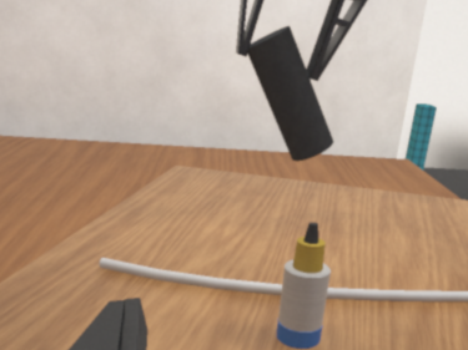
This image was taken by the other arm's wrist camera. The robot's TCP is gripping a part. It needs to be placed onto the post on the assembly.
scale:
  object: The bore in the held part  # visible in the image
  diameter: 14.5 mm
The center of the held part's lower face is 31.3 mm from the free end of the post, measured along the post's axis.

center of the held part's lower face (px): (312, 150)
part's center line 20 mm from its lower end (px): (294, 104)
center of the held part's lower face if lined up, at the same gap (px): (323, 151)
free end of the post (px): (313, 223)
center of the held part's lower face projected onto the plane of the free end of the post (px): (303, 223)
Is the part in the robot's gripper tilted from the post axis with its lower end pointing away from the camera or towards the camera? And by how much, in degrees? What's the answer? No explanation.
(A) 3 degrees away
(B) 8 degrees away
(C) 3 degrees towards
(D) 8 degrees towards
B
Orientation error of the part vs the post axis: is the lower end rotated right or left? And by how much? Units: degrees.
right, 28 degrees
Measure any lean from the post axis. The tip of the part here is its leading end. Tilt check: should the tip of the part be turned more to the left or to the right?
left
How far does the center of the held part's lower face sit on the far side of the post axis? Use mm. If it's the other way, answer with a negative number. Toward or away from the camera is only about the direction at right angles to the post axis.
-0.9
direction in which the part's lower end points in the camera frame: [0.43, 0.80, 0.41]
